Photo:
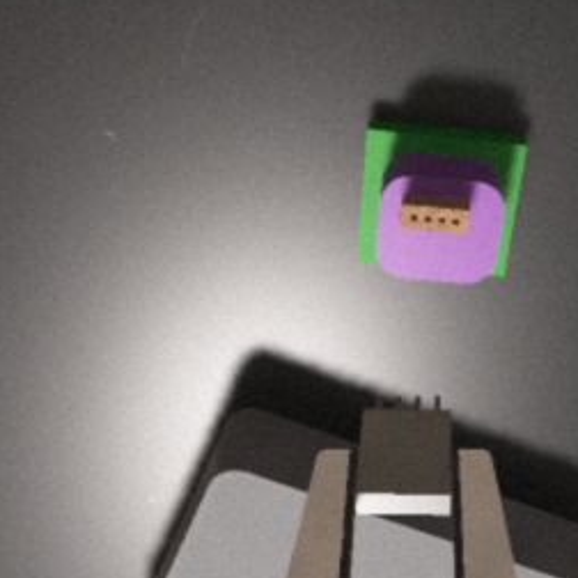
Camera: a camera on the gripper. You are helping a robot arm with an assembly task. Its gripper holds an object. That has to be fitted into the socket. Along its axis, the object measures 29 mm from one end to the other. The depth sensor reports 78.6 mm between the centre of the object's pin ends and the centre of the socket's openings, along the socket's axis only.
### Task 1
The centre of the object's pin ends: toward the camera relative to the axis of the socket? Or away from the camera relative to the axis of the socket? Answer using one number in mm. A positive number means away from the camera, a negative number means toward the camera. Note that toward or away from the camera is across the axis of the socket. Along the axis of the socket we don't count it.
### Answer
-3
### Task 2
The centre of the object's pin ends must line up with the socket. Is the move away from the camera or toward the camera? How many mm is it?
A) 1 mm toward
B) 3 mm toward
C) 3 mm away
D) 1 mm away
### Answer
C
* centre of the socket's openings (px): (435, 219)
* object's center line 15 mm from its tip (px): (405, 449)
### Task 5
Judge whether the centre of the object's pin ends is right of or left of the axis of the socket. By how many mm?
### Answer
6 mm left
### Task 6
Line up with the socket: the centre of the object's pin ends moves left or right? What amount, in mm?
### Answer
6 mm right
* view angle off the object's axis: 35 degrees
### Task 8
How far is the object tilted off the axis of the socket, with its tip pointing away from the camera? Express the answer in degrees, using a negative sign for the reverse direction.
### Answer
2
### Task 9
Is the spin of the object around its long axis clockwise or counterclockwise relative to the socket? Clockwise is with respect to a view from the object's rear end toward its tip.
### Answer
counterclockwise
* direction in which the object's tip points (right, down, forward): [0.01, -0.55, 0.83]
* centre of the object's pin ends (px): (408, 397)
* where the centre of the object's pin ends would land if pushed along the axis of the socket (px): (411, 208)
